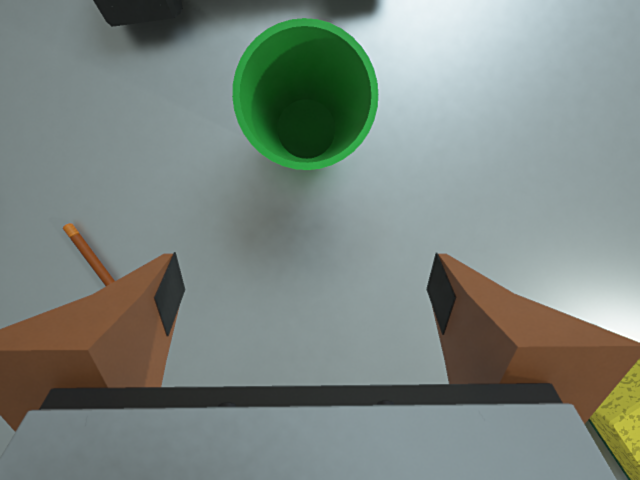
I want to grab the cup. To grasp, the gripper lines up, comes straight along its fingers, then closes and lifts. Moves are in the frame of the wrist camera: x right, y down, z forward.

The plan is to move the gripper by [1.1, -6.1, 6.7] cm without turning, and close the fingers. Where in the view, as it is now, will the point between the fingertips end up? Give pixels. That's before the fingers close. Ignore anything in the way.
[332, 145]

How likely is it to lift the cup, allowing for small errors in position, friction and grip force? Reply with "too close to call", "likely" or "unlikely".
too close to call

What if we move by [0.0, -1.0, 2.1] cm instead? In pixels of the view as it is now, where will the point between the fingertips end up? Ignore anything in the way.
[308, 241]

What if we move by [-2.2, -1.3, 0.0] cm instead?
[244, 234]

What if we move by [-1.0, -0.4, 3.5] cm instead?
[286, 254]

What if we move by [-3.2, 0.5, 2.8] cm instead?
[233, 278]

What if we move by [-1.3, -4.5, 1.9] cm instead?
[277, 153]

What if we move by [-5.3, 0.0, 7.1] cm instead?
[211, 260]

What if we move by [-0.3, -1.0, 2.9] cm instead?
[302, 243]

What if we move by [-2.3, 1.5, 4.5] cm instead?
[261, 295]
